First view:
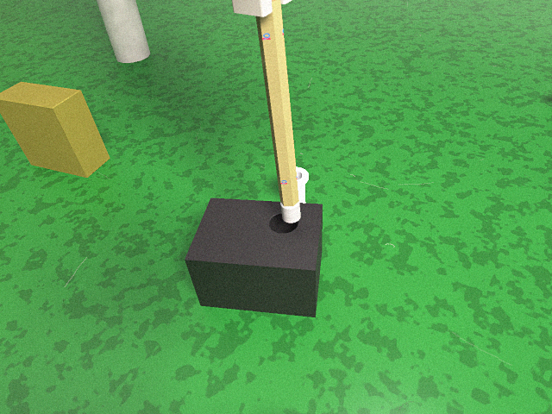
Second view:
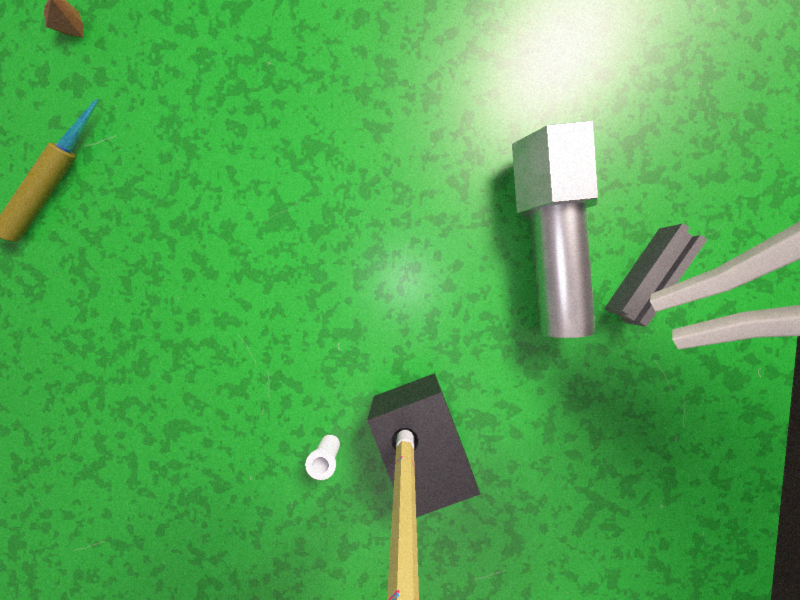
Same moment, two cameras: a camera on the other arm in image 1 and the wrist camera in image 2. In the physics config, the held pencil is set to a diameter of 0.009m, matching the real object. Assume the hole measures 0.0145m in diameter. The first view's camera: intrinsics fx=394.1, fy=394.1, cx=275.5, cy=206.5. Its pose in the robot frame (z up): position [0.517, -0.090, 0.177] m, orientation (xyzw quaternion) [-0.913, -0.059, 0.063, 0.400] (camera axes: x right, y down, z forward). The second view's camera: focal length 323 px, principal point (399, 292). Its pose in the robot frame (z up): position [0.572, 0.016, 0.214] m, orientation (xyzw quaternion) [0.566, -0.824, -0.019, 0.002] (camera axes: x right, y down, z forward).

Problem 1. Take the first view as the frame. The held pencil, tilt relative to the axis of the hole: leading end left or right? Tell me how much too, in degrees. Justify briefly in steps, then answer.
Leading end at (291, 218)
50 mm back along its center line: (281, 127)
If it were straight, that would be at (286, 128)
The difference has a component of 5.0 px left
At about 2.48 px/mm, that's 5.0 / 2.48 = 2.0 mm
Its back end leans asin(2.0 / 50) = 2° that way, so its leading end points right
So: 2° right
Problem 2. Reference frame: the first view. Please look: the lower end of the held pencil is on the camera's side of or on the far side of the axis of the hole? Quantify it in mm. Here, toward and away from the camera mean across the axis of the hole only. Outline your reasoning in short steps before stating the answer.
The first view: leading end at (291, 218), hole at (283, 222)
The second view: leading end at (405, 437), hole at (405, 441)
Let g be the gap along the axis, d the offset away from the first view's camera, and s the offset to the right in the first view
s ≈ 4.2 mm
In the first view it looks 1.8 mm out along the axis: 0.71 g + 0.7 d - 0.01 s = 1.8
In the second view it looks 0.1 mm across the axis (right is positive): -0.85 d - 0.53 s = 0.1
Solving: g = 5.3 mm, d = -2.7 mm
So: 2.7 mm to the camera's side
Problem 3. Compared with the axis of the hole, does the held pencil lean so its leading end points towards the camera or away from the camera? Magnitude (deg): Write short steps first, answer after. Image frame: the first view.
If it were straight, the held pencil would be seen about 46° from end-on
It's seen about 48° from end-on
Its back end leans 48 - 46 = 2° away from the camera, so its leading end points towards the camera
So: 2° towards
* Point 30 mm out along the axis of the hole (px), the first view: (279, 175)
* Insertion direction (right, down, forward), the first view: [0.07, 0.74, 0.67]
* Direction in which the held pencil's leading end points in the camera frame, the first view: [0.11, 0.76, 0.65]
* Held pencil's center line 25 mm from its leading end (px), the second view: (404, 465)
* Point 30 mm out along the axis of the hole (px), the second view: (405, 473)
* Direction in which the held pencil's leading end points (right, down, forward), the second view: [0.03, -0.08, 1.00]
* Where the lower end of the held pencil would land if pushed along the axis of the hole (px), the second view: (405, 432)
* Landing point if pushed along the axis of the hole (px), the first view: (292, 225)
